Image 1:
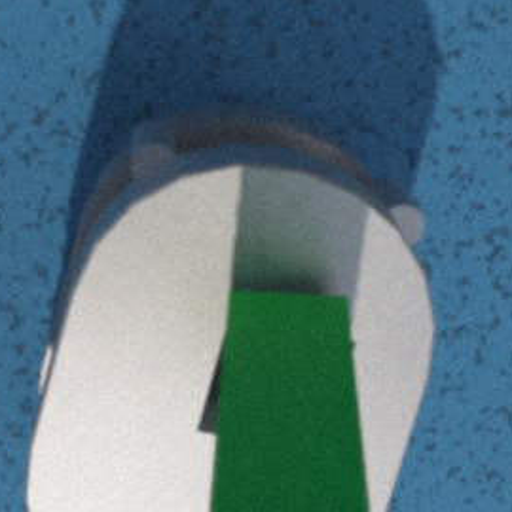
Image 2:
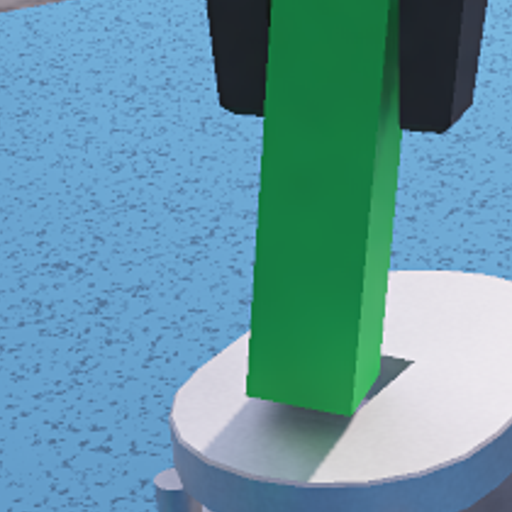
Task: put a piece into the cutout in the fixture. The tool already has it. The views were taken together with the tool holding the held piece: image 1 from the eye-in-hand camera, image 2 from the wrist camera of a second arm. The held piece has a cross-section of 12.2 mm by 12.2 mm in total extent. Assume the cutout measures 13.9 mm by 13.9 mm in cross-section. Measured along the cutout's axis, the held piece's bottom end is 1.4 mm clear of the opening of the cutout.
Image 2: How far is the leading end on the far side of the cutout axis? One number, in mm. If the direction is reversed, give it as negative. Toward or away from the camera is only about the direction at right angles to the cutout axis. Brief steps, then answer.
Image 2: leading end at [313, 385], cutout at [334, 375]
Image 1: leading end at [286, 346], cutout at [276, 386]
Let g be the gap along the axis, d the offset away from image 2's camera, and s the offset to the right in image 2
s ≈ -2.4 mm
In image 2 it looks -0.9 mm out along the axis: 0.89 g + 0.45 d = -0.9
In image 1 it looks -3.6 mm out along the axis: 0.5 g + 0.86 d + 0.07 s = -3.6
Solving: g = 1.4 mm, d = -4.8 mm
=> -4.8
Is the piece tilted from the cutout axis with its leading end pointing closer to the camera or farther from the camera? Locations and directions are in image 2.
Closer
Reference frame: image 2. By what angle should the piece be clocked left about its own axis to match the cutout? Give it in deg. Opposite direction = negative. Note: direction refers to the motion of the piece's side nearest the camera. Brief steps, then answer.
Across its leading end, its midline runs from [261, 375] to [365, 394]
Matched to the cutout, that would run from [267, 370] to [360, 400]
So it's rolled about 15° right
=> 15
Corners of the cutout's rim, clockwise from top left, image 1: [230, 311], [356, 341], [320, 460], [195, 431]
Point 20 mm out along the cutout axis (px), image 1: [303, 507]
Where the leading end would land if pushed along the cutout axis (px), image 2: [314, 395]
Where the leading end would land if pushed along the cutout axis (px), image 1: [284, 339]
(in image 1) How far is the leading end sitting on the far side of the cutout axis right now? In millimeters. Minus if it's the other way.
-4.9
